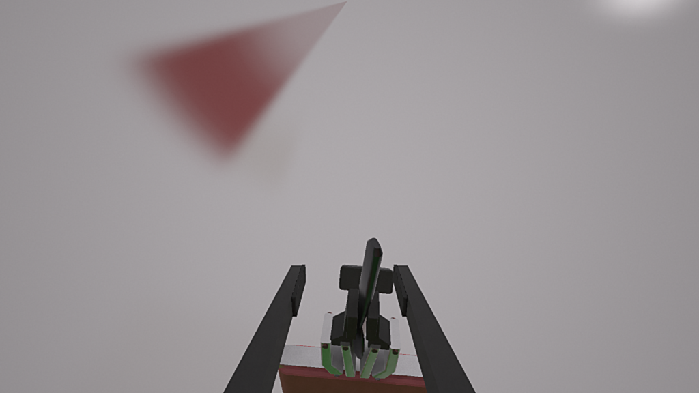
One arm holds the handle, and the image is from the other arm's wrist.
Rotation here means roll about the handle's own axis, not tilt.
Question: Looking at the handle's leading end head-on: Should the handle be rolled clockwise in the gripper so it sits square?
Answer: yes
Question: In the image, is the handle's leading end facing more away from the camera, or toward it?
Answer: toward
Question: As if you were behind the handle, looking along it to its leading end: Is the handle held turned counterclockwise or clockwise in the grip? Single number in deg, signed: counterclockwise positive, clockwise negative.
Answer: -23
